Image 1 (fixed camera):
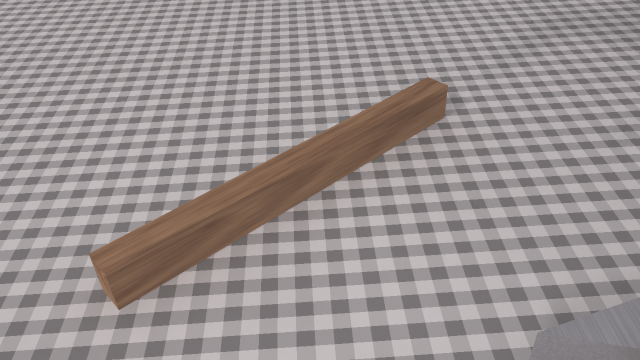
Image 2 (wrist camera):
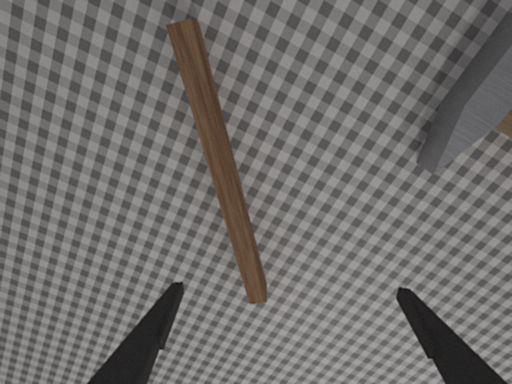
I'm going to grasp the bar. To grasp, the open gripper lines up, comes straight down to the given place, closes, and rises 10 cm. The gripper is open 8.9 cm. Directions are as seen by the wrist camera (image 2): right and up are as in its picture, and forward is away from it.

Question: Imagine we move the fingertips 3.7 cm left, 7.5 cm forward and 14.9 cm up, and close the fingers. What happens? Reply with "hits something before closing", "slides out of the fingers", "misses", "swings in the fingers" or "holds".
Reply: holds

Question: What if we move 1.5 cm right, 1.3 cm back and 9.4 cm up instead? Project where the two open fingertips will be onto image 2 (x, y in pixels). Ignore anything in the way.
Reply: (214, 50) and (452, 50)

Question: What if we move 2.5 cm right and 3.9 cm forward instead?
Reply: (245, 264) and (409, 268)

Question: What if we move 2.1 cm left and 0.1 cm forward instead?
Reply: (136, 286) and (346, 291)

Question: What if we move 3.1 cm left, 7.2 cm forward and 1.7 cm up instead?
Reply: (164, 226) and (297, 229)
